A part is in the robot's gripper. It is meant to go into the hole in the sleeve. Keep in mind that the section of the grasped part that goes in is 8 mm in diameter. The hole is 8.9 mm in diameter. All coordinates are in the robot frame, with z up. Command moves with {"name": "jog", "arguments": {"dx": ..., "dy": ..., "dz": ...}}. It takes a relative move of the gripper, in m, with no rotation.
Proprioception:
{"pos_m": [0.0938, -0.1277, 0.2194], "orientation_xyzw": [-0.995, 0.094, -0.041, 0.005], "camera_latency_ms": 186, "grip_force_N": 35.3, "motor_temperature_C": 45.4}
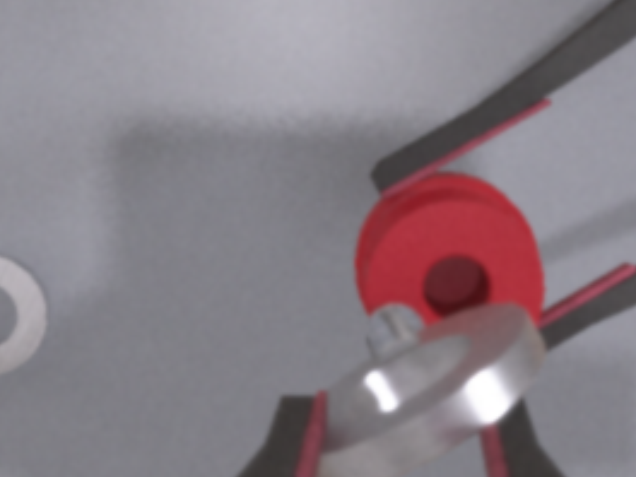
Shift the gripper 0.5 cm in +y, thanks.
{"name": "jog", "arguments": {"dx": 0.0000, "dy": 0.0050, "dz": 0.0000}}
